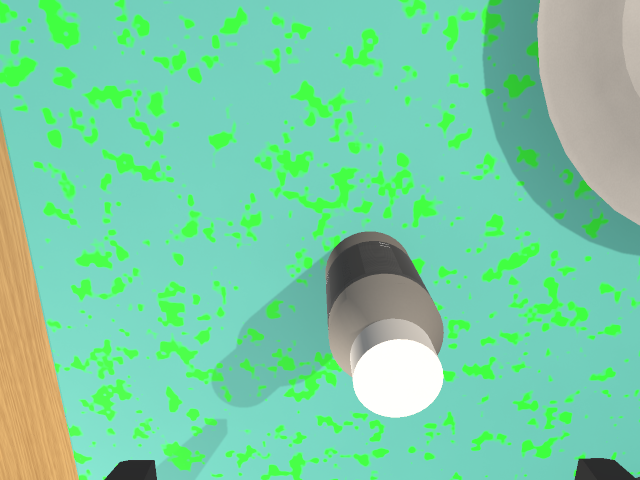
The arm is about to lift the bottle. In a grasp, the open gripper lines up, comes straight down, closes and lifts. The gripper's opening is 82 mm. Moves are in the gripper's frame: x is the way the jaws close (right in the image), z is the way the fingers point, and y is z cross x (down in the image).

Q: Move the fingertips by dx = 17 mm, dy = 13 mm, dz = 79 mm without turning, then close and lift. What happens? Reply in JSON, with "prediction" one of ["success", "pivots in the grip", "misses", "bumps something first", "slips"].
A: {"prediction": "success"}

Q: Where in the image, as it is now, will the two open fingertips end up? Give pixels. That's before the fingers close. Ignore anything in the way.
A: [276, 334] and [506, 333]

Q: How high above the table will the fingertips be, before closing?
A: 64 mm
